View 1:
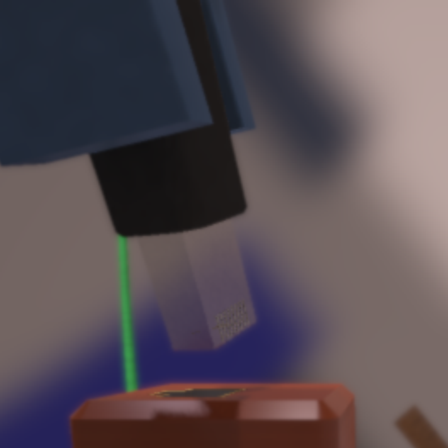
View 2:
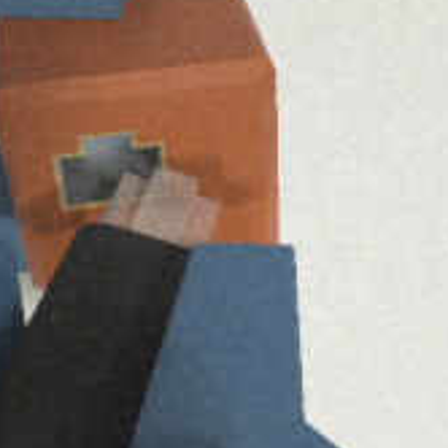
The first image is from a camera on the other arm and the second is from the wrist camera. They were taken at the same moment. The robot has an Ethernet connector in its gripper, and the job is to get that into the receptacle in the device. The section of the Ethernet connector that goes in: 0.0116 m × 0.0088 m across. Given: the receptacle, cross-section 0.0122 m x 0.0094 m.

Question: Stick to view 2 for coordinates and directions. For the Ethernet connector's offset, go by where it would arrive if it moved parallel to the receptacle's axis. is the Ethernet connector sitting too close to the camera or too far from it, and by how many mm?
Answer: too far from the camera, 0.7 mm

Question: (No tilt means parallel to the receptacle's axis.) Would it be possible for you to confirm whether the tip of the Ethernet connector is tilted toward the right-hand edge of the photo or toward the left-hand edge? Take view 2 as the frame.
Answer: It is tilted toward the right-hand edge.

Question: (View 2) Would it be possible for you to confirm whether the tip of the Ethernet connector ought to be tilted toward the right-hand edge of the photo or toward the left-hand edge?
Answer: It ought to be tilted toward the left-hand edge.

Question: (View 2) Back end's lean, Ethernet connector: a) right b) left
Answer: b

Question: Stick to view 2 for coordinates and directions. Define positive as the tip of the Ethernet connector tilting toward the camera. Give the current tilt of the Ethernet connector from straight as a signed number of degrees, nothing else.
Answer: -9

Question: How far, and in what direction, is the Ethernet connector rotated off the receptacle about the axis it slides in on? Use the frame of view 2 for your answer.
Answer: 18 degrees clockwise

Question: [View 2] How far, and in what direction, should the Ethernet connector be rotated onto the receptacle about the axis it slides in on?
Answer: 18 degrees counterclockwise

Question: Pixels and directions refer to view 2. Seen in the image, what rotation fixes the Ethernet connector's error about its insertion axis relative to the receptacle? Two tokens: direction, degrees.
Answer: anticlockwise 18

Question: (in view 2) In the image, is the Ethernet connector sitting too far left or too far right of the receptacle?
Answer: Right

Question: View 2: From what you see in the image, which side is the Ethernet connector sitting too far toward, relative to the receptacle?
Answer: The right
